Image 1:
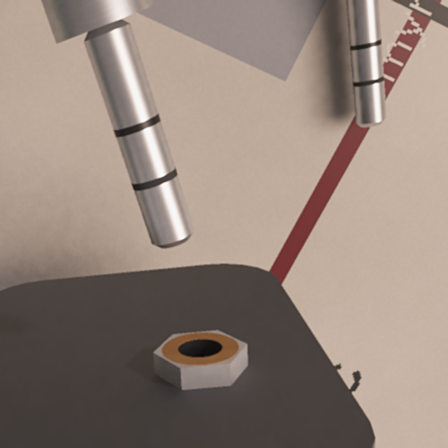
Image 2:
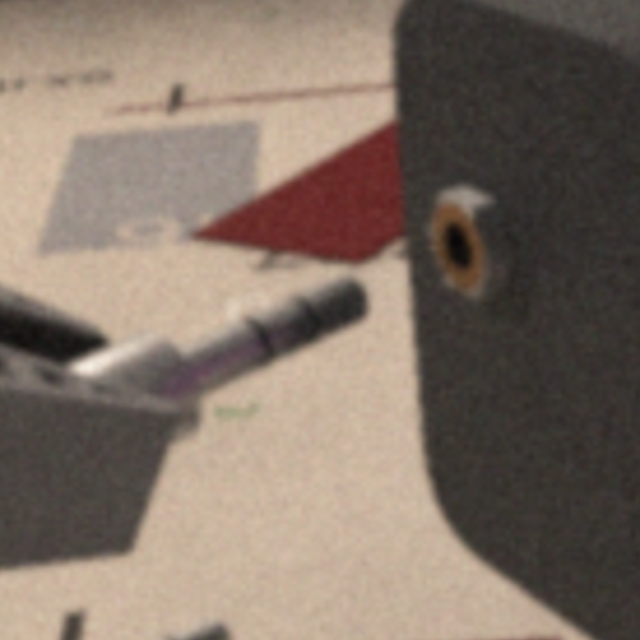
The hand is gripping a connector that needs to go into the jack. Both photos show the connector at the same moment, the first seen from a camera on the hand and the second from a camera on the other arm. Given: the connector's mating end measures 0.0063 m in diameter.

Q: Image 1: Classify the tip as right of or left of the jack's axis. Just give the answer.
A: Left
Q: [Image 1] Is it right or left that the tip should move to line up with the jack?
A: Right
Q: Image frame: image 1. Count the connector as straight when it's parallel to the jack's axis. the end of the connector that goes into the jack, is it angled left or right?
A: right
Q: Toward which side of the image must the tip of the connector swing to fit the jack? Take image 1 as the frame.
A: Left
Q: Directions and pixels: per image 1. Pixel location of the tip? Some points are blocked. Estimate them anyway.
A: x=174, y=241
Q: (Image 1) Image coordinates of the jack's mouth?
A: x=200, y=348
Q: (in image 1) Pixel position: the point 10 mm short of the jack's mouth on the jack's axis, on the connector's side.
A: x=196, y=285
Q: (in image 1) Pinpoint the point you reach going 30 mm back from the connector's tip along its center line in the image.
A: x=104, y=25
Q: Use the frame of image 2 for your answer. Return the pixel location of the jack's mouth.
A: x=458, y=246
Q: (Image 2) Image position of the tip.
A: x=356, y=294
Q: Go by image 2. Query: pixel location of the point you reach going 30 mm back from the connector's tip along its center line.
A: x=164, y=385
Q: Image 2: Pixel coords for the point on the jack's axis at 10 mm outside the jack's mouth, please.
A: x=389, y=266
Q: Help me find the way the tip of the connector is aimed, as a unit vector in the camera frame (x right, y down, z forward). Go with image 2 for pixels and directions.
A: [0.74, -0.32, 0.60]
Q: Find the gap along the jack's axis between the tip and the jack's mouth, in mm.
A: 16.4 mm
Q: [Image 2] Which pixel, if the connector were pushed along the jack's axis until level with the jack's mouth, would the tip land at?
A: x=470, y=260
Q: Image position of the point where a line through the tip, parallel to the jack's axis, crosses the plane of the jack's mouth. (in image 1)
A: x=181, y=346
